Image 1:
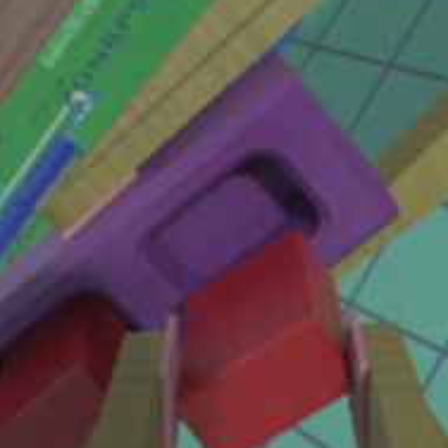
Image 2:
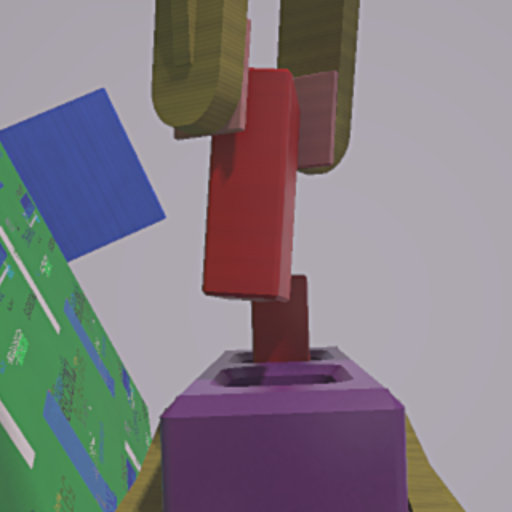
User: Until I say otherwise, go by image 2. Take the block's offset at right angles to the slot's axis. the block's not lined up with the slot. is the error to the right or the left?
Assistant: to the left

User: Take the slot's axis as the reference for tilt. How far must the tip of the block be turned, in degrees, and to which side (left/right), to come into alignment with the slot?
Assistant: 5 degrees, right
